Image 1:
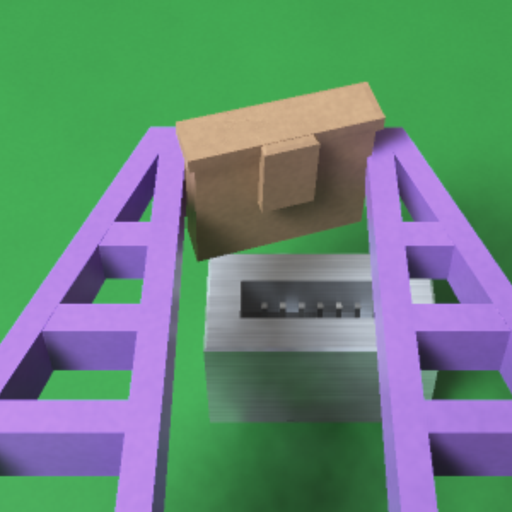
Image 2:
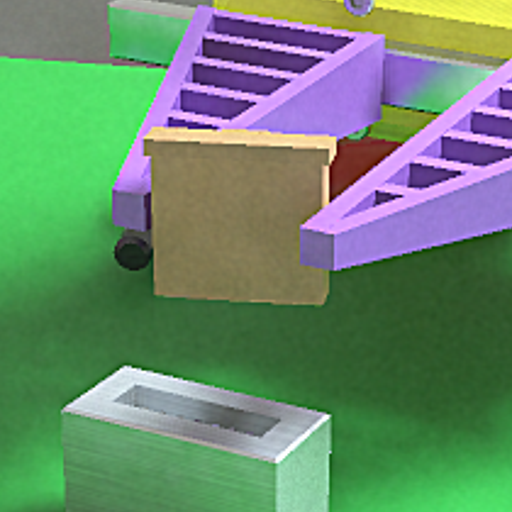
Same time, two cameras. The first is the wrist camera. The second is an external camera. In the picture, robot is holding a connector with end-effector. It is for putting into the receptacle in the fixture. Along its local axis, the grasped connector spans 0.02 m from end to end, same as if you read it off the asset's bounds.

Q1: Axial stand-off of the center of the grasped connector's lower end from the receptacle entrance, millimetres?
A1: 16.8 mm
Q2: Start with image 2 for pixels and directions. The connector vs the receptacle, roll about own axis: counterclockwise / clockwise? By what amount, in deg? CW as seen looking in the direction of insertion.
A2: counterclockwise, 18 deg
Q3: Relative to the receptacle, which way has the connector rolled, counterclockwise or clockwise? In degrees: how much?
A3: counterclockwise, 18 deg
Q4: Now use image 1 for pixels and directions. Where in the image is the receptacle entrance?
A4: (320, 299)
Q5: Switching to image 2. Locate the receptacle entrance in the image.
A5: (196, 410)
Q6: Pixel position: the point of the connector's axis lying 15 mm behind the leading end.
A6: (240, 175)
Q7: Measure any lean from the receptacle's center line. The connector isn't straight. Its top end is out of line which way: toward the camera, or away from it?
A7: away
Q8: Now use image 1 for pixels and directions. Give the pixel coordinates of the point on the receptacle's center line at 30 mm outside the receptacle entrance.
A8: (328, 151)
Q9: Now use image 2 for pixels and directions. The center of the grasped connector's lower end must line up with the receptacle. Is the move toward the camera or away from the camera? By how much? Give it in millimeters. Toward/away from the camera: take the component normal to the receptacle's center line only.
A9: away, 2.5 mm
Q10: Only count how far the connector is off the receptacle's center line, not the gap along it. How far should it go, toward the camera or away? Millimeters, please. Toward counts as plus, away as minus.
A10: -2.5 mm
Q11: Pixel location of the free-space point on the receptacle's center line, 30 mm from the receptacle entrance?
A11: (195, 184)
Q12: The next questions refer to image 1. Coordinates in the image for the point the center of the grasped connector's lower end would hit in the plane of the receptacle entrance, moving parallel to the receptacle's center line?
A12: (274, 302)
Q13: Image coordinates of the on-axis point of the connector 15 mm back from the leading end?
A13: (279, 147)
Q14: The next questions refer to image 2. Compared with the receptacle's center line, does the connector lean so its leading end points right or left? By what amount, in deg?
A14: right, 1 deg
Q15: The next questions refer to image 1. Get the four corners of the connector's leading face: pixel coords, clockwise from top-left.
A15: (186, 228), (346, 190), (360, 222), (197, 263)
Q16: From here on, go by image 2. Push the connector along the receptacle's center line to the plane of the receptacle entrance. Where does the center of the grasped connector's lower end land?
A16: (241, 418)
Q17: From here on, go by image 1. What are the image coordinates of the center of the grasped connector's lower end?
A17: (274, 225)
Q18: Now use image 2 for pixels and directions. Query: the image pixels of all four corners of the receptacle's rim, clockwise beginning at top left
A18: (111, 401), (135, 384), (282, 419), (261, 437)
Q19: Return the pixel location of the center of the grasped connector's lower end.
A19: (242, 294)
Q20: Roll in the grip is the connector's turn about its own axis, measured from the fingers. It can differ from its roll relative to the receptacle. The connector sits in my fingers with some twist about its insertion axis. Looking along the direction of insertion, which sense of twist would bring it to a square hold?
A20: Clockwise
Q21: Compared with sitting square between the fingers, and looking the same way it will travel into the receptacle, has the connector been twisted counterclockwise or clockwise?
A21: counterclockwise
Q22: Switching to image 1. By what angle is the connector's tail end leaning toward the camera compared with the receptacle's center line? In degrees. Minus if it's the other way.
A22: 2
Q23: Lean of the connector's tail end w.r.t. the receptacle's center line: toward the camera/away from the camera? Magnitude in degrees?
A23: toward, 2 deg
